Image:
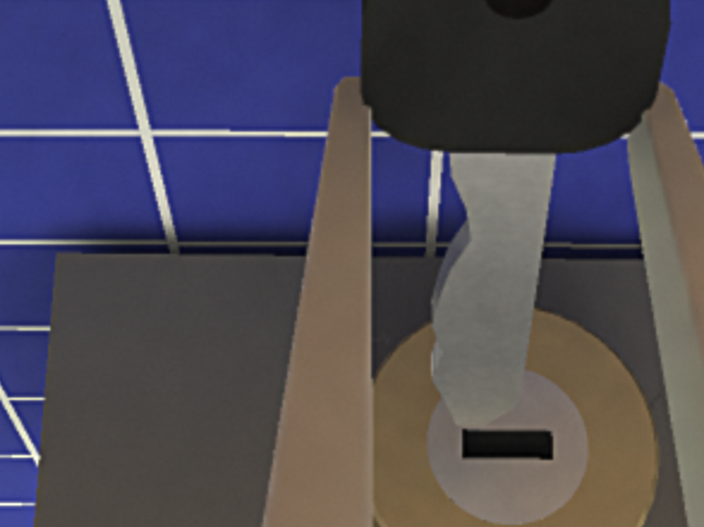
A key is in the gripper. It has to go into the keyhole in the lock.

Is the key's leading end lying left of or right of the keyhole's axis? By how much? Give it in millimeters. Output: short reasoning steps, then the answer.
Tip at (469, 413), keyhole at (507, 444)
Gap along the axis ≈ 9.0 mm
Pushed straight in, it lands at (462, 446)
Its miss has a component of 43.2 px left
Scale that way ≈ 12.36 px/mm
Offset = 43.2 / 12.36 = 3.5 mm
Answer: left, 3.5 mm

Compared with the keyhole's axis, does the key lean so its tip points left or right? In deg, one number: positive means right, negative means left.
3

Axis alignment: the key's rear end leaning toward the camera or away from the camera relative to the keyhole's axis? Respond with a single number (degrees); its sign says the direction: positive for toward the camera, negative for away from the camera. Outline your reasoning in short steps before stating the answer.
Tip at (469, 413)
30 mm back along its center line: (496, 171)
If it were straight, that would be at (497, 273)
The difference has a component of 104.3 px away from the camera
At about 14.17 px/mm, that's 104.3 / 14.17 = 7.4 mm
Its rear end leans asin(7.4 / 30) = 14° that way, so its tip points toward the camera
Answer: -14

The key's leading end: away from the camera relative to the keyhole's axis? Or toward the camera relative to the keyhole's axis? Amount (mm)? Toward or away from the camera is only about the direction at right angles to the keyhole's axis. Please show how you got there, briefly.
Tip at (469, 413), keyhole at (507, 444)
Gap along the axis ≈ 9.0 mm
Pushed straight in, it lands at (462, 446)
Its miss has a component of 13.0 px toward the camera
Scale that way ≈ 11.89 px/mm
Offset = 13.0 / 11.89 = 1.1 mm
Answer: toward, 1.1 mm
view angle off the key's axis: 32°
